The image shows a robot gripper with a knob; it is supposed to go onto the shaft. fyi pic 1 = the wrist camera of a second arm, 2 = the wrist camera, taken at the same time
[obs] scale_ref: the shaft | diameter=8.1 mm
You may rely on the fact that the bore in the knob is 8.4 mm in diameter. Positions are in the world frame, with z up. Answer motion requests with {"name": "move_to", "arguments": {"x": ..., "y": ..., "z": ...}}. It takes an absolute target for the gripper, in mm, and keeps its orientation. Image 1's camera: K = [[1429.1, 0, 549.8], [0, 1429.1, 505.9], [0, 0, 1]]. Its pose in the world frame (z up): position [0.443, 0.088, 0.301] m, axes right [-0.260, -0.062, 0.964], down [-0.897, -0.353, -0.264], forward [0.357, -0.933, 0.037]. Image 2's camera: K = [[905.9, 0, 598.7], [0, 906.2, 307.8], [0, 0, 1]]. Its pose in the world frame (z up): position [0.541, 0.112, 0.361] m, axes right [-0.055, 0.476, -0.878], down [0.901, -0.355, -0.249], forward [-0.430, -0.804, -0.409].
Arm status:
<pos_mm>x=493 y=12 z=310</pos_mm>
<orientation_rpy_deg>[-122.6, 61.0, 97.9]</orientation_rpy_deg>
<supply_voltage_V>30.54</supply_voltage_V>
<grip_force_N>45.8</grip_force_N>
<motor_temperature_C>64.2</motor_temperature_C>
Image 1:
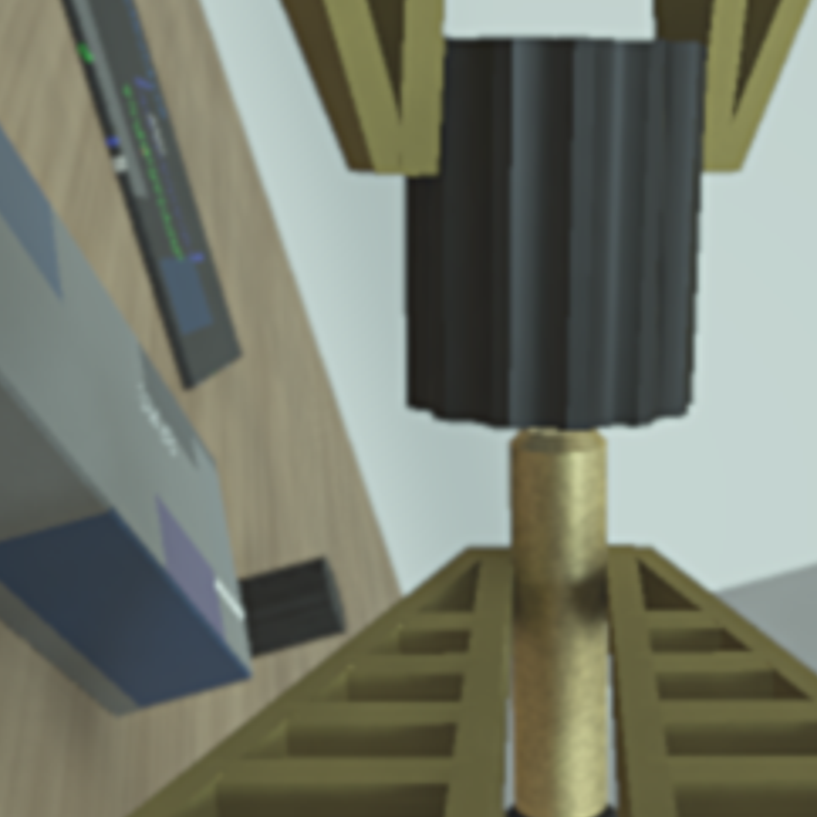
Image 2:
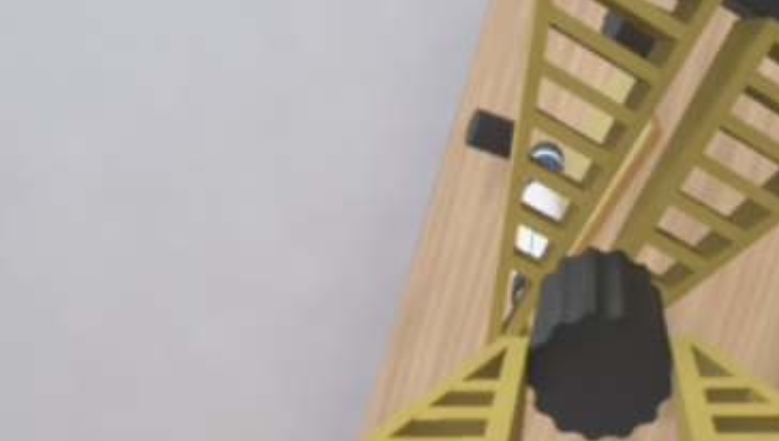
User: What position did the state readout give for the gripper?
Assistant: x=493 y=12 z=310
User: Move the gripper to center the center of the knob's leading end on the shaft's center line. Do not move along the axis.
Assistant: {"name": "move_to", "arguments": {"x": 505, "y": -4, "z": 313}}
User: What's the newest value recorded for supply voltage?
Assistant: 30.54 V
